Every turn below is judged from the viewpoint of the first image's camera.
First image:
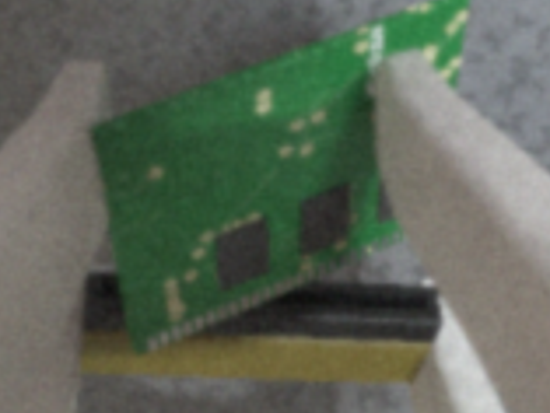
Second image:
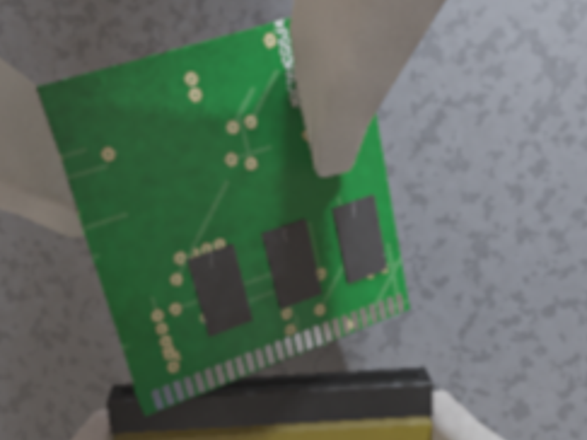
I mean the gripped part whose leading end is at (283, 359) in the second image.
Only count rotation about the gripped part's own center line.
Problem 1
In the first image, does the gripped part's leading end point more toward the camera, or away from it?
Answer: away
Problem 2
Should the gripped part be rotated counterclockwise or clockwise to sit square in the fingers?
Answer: clockwise
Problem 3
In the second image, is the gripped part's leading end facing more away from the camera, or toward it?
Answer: away
